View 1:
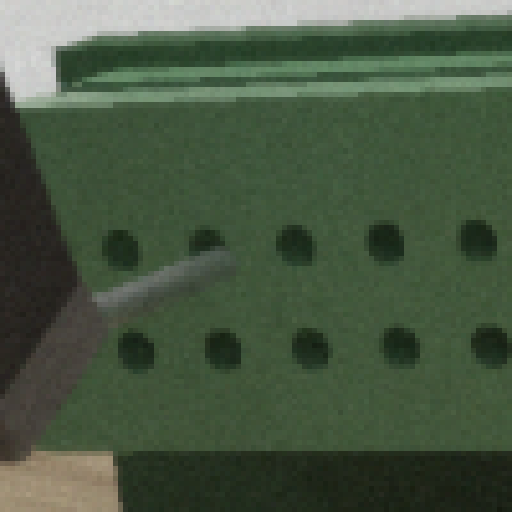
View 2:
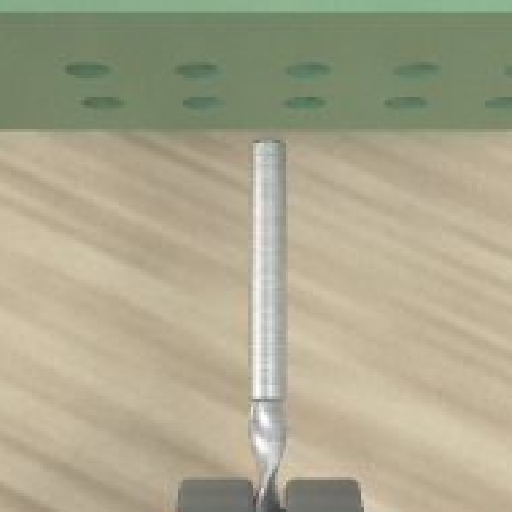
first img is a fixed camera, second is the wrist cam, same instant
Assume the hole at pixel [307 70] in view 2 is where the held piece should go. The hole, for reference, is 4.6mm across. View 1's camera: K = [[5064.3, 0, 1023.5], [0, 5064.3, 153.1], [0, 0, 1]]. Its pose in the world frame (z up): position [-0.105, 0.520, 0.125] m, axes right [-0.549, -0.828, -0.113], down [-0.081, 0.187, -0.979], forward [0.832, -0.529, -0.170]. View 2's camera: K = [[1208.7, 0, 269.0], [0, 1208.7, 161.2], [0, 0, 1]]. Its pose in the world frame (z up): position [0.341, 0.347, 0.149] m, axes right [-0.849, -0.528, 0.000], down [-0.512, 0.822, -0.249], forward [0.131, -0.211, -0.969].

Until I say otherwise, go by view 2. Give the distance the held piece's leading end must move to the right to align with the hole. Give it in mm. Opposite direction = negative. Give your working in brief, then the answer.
Leading end at x=267, y=143, hole at x=307, y=70
Gap along the axis ≈ 7.2 mm
Pushed straight in, it lands at x=267, y=71
Its miss has a component of 40.1 px to the left
Scale that way ≈ 10.35 px/mm
Offset = 40.1 / 10.35 = 3.9 mm
So: +3.9
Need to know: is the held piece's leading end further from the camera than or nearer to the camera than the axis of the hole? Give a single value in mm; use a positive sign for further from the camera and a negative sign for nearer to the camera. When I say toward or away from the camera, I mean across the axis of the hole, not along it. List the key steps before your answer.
View 2: leading end at x=267, y=143, hole at x=307, y=70
View 1: leading end at x=224, y=264, hole at x=296, y=246
Let g be the gap along the axis, d the offset away from view 2's camera, and s the offset to the right in view 2
s ≈ -3.9 mm
In view 2 it looks 6.8 mm out along the axis: 0.95 g + 0.32 d + 0.01 s = 6.8
In view 1 it looks -1.0 mm across the axis (down is positive): 0.96 d + 0.28 s = -1.0
Solving: g = 7.2 mm, d = 0.1 mm
So: +0.1
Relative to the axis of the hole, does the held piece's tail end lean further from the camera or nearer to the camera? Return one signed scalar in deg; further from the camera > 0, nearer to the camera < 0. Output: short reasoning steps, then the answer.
If it were straight, the held piece would be seen about 75° from end-on
It's seen about 75° from end-on
Its tail end leans 75 - 75 = 0°
So: 0
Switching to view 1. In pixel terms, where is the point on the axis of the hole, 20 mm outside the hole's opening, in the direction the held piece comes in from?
x=184, y=291
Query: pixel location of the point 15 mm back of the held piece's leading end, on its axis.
x=138, y=298
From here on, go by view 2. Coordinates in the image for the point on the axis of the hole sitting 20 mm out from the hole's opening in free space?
x=309, y=276
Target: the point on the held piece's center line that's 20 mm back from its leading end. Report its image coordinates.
x=267, y=354
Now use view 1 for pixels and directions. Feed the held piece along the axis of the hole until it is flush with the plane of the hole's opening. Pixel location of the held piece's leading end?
x=263, y=248
